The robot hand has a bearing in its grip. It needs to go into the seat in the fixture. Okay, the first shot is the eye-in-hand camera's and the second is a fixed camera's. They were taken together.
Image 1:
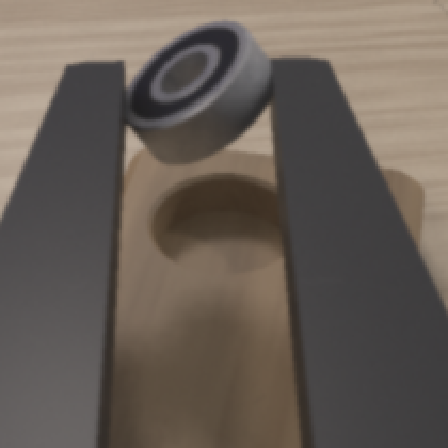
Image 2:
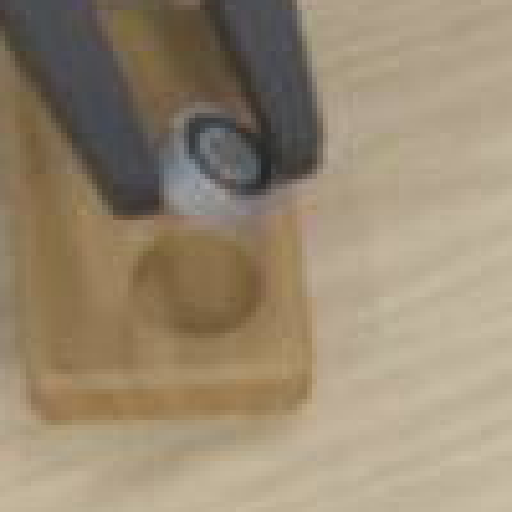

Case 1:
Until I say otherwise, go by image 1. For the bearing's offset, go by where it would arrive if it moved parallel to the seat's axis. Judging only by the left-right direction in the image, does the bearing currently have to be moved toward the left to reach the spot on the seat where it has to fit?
No
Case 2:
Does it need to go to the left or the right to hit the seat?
right
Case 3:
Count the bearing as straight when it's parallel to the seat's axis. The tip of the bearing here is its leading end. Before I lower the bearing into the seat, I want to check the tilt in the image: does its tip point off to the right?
Yes
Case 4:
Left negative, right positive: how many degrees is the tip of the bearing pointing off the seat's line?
32°
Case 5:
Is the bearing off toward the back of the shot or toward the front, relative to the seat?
Toward the front
